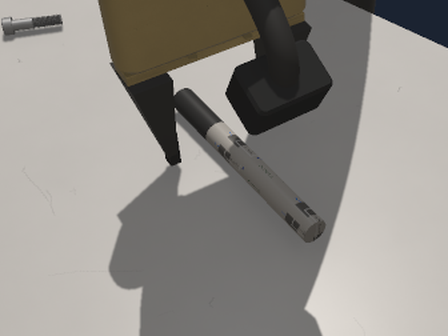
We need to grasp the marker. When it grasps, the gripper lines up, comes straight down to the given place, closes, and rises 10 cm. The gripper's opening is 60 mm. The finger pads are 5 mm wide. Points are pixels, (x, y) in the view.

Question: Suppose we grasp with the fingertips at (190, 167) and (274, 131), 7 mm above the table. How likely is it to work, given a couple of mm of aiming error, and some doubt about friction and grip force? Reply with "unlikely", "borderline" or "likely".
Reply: likely
